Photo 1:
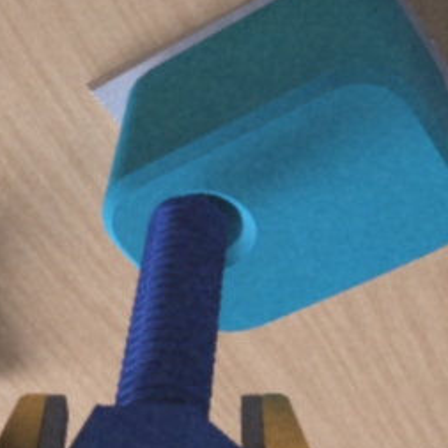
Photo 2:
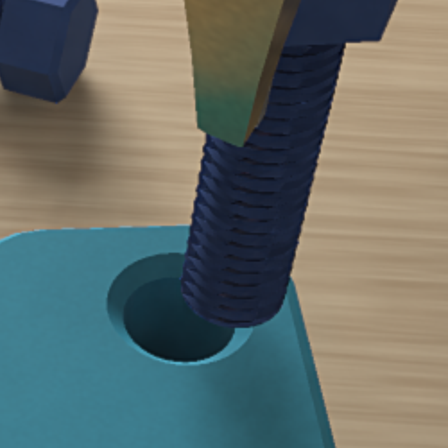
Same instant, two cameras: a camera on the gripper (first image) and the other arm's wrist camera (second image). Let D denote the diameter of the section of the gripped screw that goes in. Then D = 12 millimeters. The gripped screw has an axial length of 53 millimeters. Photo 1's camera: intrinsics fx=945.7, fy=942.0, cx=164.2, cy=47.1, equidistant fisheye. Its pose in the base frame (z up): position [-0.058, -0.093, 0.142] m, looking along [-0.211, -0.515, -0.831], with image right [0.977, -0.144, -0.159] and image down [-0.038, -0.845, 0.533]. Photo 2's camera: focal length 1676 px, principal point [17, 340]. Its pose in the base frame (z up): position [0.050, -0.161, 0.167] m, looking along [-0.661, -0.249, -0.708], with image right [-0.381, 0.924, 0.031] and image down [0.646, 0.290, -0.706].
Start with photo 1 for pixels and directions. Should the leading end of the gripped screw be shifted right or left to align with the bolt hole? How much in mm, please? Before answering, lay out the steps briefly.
Leading end at [188, 224], bolt hole at [202, 232]
Gap along the axis ≈ 3.8 mm
Pushed straight in, it lands at [190, 207]
Its miss has a component of 14.1 px left
Scale that way ≈ 6.5 px/mm
Offset = 14.1 / 6.5 = 2.2 mm
Final answer: 2.2 mm right
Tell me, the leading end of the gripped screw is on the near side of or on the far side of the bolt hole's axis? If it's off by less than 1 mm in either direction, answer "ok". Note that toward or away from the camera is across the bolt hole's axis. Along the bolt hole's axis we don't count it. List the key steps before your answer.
Photo 1: leading end at [188, 224], bolt hole at [202, 232]
Photo 2: leading end at [232, 291], bolt hole at [181, 307]
Let g be the gap along the axis, d the offset away from photo 1's camera, and s the offset to the right in photo 1
s ≈ -2.2 mm
In photo 1 it looks -1.1 mm out along the axis: 0.66 g + 0.75 d + 0.01 s = -1.1
In photo 2 it looks 5.3 mm across the axis (right is positive): -0.92 d - 0.4 s = 5.3
Solving: g = 3.8 mm, d = -4.8 mm
Final answer: Near side
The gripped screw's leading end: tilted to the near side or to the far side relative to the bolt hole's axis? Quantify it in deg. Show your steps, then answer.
If it were straight, the gripped screw would be seen about 41° from end-on
It's seen about 41° from end-on
Its rear end leans 41 - 41 = 0°
Final answer: 0 deg
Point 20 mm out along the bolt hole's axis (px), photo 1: [192, 325]
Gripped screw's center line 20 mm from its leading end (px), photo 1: [174, 320]
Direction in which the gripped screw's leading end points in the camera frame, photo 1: [0.11, -0.50, 0.86]
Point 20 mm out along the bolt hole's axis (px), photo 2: [202, 179]
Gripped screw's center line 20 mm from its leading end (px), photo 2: [259, 157]
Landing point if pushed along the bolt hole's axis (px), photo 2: [227, 314]
